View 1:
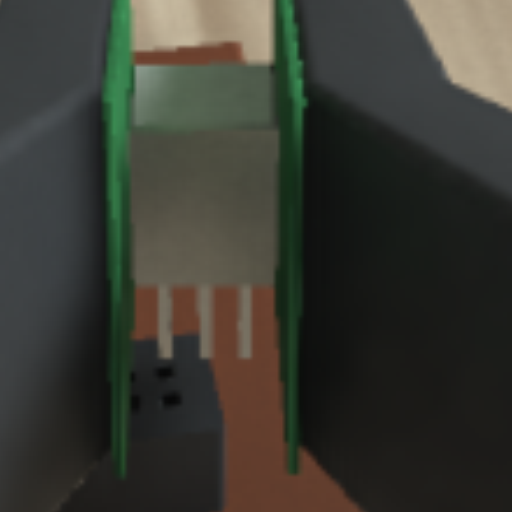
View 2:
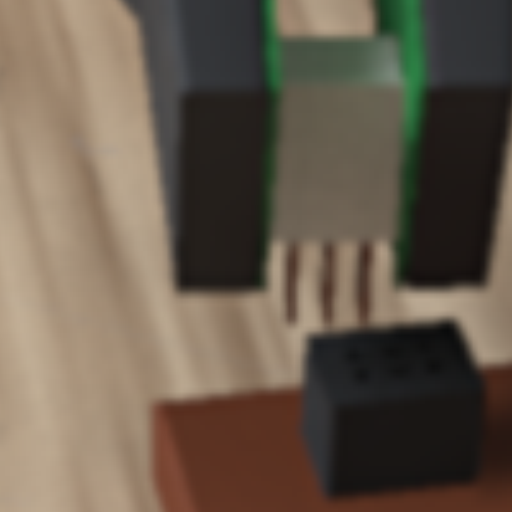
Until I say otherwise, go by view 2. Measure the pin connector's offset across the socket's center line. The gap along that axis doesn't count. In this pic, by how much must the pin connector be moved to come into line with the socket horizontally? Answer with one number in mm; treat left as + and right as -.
-5.0 mm
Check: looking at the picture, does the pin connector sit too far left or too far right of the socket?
Too far left
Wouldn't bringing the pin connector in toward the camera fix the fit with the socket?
No
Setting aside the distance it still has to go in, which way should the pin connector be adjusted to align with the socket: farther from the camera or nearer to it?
Farther
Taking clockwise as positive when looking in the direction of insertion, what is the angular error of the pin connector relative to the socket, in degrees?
9°
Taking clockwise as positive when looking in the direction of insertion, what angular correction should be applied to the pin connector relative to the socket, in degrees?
-9°
